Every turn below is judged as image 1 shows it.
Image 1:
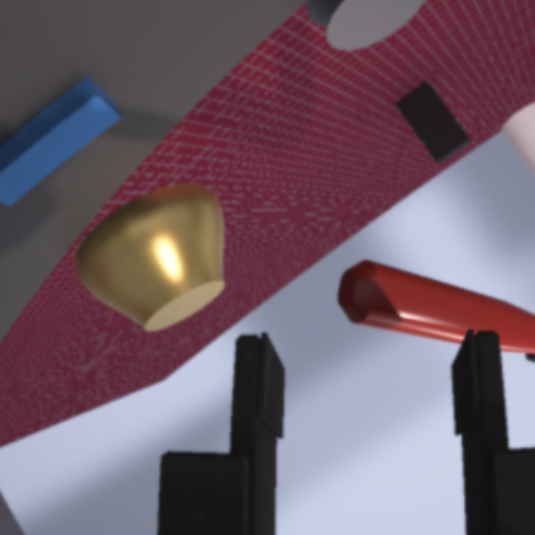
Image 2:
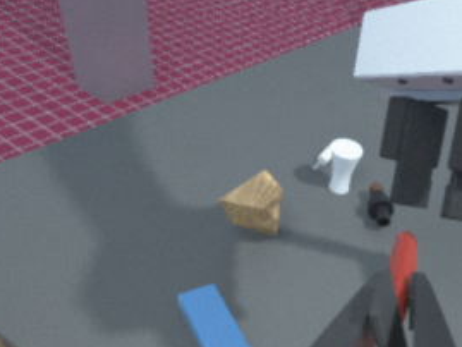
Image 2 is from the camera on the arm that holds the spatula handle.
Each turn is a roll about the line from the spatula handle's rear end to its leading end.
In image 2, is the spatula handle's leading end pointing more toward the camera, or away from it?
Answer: Away

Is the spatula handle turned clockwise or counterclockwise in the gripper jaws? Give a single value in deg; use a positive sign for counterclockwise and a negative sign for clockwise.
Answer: -12
